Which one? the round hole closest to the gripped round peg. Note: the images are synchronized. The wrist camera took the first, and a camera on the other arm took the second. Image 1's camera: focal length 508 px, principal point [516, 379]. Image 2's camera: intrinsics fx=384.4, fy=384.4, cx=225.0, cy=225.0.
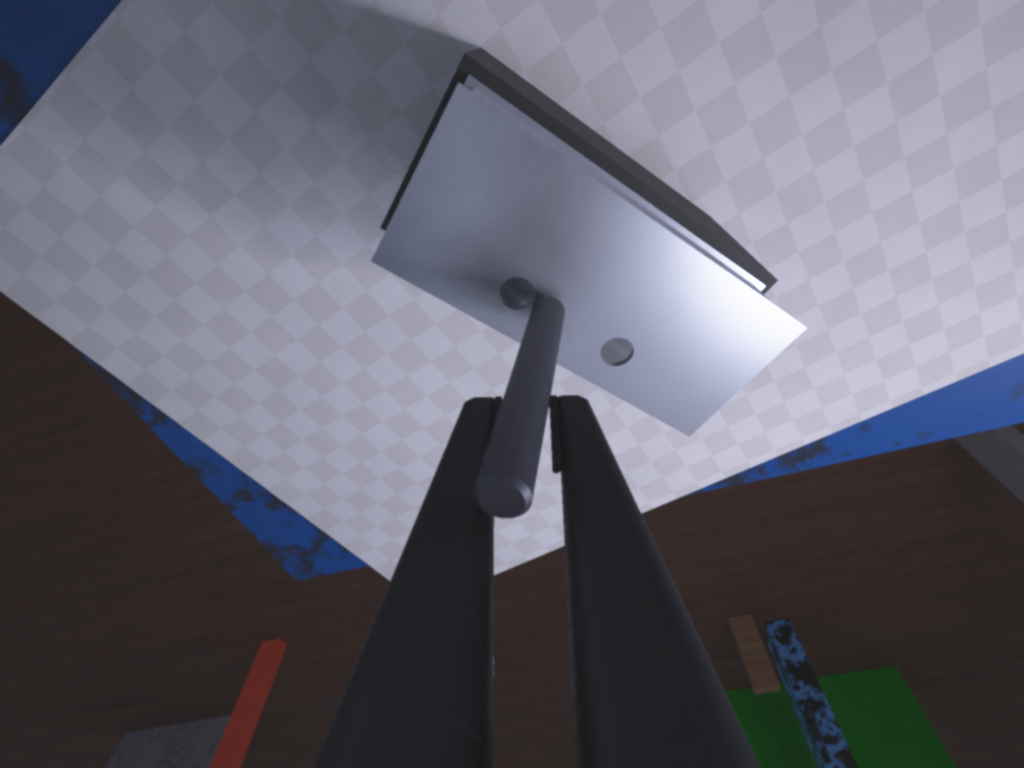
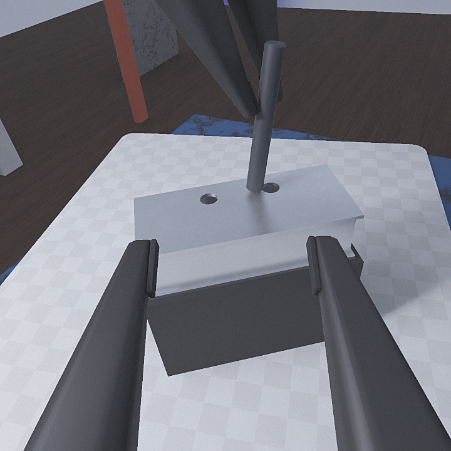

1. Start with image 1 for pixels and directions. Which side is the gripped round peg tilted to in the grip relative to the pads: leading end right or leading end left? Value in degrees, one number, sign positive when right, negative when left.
+8
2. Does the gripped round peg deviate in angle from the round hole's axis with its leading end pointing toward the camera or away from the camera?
Away
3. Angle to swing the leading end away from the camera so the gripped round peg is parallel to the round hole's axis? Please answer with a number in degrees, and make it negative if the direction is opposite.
-4
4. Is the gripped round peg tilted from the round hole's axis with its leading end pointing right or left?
Right
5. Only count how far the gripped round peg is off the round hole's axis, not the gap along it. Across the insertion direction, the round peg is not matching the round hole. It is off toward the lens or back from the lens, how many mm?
Back from the lens, 5.5 mm.
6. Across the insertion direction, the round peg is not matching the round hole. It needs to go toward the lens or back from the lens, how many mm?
Toward the lens, 5.5 mm.
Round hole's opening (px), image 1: [517, 293]
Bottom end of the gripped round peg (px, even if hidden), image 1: [548, 310]
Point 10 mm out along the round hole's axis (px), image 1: [517, 307]
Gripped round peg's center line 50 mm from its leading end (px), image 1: [528, 392]
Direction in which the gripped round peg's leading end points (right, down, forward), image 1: [0.15, -0.50, 0.85]
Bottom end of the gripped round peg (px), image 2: [254, 188]
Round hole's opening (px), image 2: [270, 187]
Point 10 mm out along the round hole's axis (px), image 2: [270, 174]
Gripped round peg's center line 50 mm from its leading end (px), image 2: [265, 113]
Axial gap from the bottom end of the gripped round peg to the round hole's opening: 2.4 mm
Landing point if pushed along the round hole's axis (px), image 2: [254, 191]
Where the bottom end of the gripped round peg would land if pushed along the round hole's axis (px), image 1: [548, 307]
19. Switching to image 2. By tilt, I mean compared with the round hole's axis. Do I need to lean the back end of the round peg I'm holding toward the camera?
Yes.
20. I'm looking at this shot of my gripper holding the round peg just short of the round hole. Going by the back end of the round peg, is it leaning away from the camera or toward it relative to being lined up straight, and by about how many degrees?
Away from the camera, 4°
